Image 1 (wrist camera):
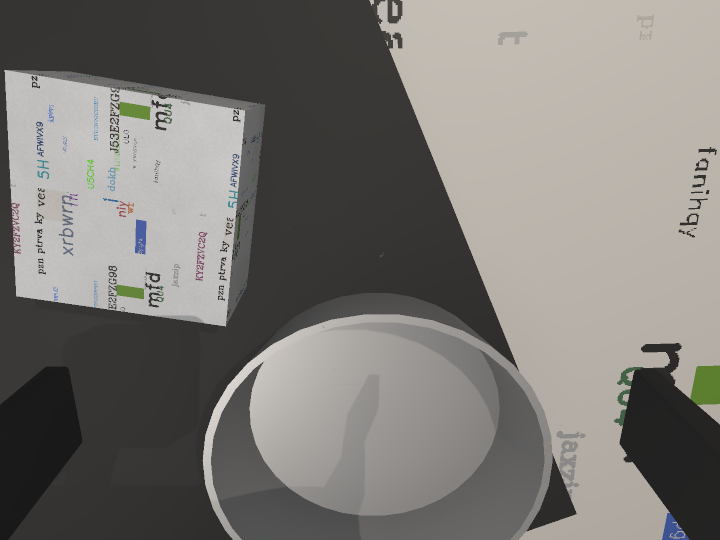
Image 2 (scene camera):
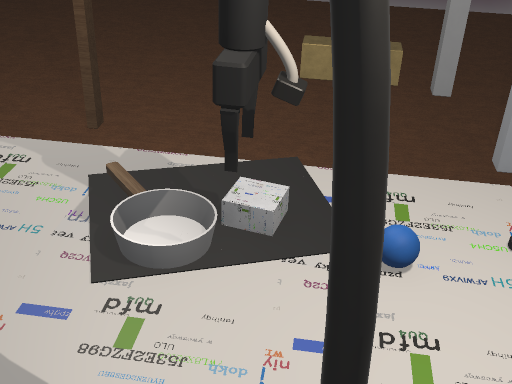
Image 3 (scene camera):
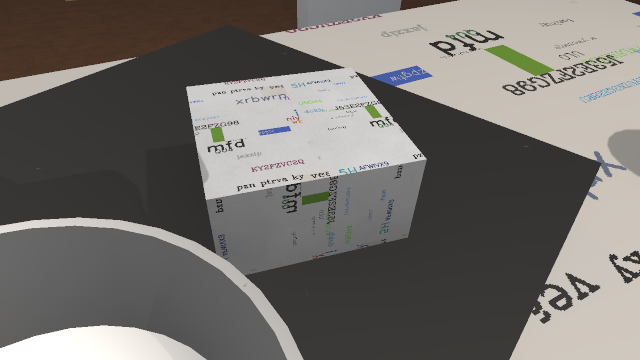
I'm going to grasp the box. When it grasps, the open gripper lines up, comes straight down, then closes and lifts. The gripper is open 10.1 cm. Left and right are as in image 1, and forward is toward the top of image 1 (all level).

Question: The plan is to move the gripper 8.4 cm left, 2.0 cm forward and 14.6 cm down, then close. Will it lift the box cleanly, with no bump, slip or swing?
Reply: Yes.
